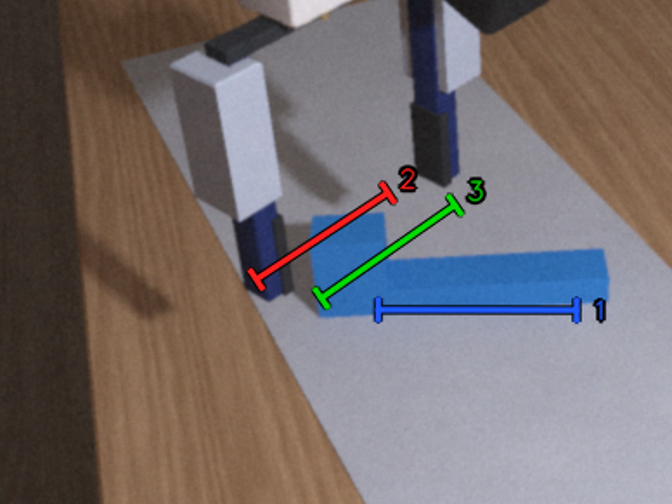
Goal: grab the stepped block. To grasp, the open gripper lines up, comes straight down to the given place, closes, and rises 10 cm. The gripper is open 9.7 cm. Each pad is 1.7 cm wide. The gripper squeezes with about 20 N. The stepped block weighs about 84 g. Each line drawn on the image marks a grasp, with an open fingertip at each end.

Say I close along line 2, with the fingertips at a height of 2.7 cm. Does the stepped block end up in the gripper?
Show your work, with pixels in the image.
Open fingertips: (256, 279) and (387, 192)
Way in: clear.
The fingers overlap it by 2.1 cm from their tips.
They only catch its edge, so the first finger pushes it aside.
Answer: No
